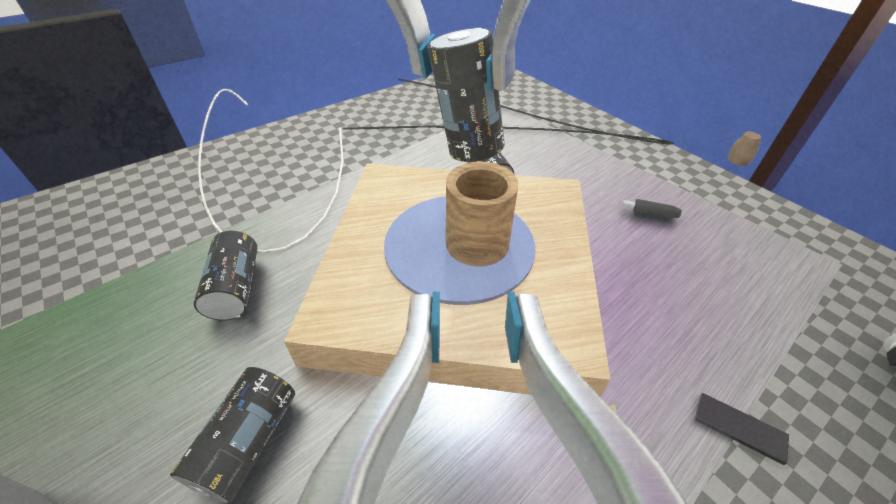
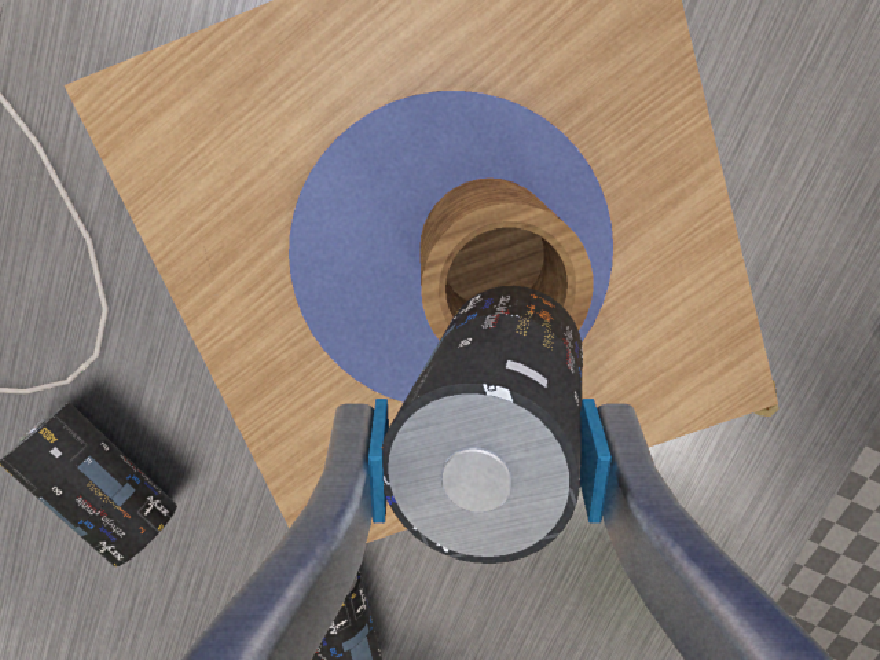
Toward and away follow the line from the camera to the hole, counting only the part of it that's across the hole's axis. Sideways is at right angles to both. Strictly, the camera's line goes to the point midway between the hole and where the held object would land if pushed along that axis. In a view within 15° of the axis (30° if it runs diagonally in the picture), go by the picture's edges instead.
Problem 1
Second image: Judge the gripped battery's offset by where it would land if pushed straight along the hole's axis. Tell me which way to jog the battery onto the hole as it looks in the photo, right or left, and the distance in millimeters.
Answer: Right, 4.7 millimeters

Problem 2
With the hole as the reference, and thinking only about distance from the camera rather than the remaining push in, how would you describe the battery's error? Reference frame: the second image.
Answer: Further from the camera than the target

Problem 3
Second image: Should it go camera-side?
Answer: Yes.

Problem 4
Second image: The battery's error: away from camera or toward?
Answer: Away from the camera.

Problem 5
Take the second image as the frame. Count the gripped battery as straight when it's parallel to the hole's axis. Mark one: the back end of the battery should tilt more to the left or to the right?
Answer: right

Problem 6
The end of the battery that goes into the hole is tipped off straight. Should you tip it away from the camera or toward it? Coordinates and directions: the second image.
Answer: toward

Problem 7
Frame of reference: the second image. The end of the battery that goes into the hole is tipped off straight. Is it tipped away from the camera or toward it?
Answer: away

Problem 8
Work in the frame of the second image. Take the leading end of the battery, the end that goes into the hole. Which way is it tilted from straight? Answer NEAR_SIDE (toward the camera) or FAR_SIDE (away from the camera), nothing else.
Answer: FAR_SIDE
